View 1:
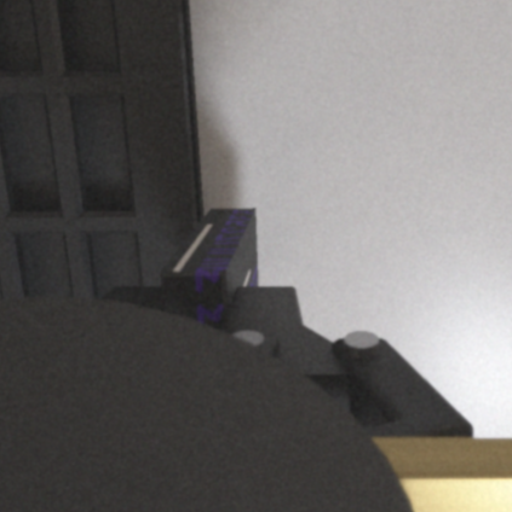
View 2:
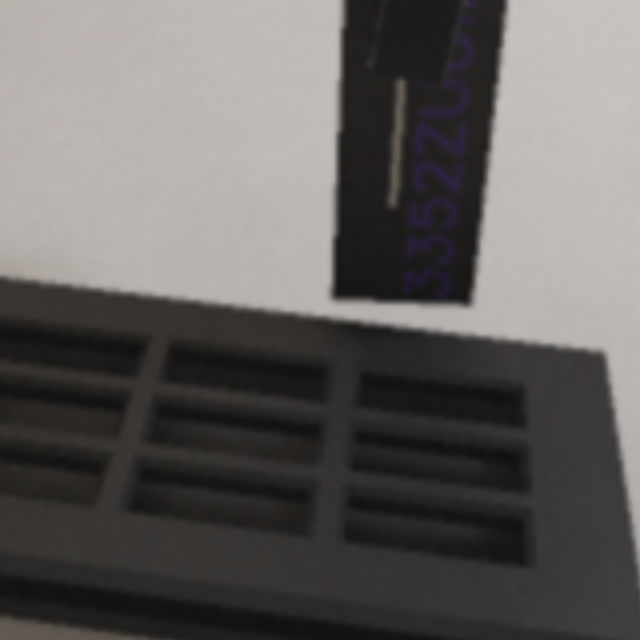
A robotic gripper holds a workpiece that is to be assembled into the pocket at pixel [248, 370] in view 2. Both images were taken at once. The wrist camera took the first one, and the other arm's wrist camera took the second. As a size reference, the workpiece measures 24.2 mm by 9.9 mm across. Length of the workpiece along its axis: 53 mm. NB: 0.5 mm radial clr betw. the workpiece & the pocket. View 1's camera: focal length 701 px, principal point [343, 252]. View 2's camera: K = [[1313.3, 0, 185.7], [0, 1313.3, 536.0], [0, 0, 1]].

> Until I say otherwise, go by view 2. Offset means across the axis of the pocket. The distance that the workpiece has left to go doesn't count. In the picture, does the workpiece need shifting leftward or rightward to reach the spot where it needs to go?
It needs shifting leftward.
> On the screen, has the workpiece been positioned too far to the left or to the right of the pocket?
It has been positioned too far to the right.
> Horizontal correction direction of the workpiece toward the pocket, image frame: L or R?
L
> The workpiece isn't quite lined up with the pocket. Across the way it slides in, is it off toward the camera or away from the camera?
away
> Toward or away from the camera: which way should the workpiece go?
Toward the camera
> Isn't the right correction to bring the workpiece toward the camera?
Yes
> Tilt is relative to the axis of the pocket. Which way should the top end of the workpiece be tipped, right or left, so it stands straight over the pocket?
It should be tipped right.
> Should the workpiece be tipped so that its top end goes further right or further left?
right
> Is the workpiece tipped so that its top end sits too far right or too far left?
left
